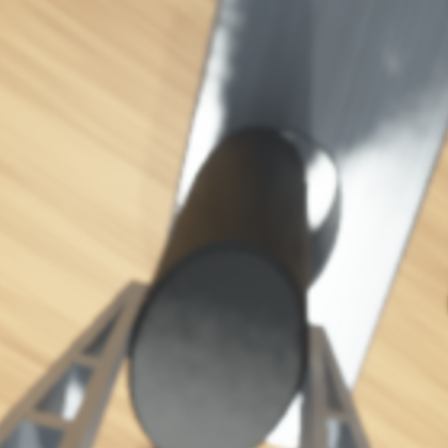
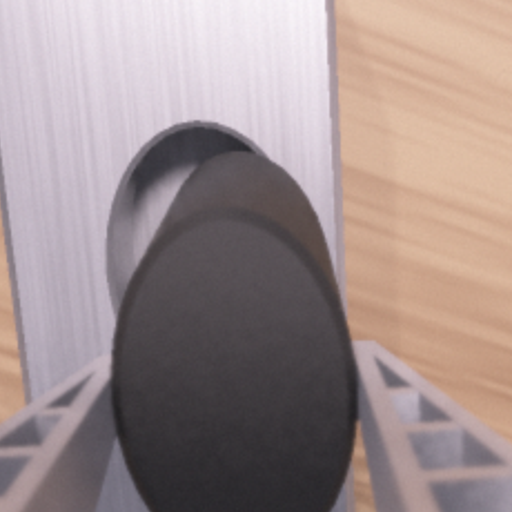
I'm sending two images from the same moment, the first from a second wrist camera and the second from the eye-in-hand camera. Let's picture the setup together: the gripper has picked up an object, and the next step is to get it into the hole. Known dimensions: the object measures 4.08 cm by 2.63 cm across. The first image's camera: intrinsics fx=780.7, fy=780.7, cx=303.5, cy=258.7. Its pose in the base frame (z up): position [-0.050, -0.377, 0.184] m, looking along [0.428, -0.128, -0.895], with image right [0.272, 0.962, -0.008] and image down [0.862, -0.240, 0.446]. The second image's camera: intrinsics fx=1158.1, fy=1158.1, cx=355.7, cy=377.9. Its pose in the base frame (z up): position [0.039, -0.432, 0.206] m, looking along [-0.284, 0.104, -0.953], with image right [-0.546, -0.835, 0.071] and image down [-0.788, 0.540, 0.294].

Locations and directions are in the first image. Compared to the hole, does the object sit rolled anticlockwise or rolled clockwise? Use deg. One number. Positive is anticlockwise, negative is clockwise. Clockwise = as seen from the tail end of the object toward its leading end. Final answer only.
0.1

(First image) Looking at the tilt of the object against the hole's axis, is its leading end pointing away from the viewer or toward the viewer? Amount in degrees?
0.0°

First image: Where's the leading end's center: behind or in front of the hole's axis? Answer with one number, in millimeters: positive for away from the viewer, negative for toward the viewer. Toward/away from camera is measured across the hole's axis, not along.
-2.8

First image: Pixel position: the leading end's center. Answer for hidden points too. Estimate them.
[244, 216]

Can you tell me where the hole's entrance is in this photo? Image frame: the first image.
[269, 228]

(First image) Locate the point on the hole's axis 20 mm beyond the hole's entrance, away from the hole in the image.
[264, 271]

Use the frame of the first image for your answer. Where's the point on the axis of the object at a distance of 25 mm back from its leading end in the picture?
[234, 272]

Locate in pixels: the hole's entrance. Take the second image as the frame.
[207, 271]

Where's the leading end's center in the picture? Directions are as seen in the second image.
[245, 286]

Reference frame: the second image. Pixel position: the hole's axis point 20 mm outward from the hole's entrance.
[199, 301]

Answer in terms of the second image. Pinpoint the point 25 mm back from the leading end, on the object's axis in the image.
[242, 328]

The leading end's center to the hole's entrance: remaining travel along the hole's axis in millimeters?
2.1 mm

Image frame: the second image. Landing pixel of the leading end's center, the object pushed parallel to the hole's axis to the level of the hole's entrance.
[246, 283]

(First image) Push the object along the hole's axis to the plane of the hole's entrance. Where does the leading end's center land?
[245, 212]
